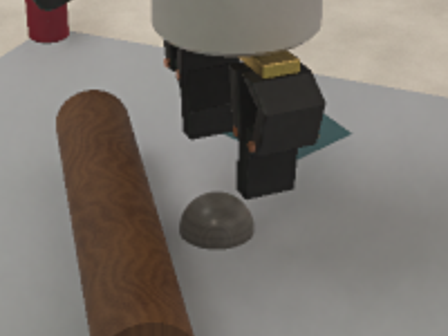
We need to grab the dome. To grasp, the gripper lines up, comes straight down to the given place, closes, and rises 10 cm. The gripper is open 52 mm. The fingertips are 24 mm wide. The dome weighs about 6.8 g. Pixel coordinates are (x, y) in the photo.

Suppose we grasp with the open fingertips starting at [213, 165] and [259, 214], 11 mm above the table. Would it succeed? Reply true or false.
false
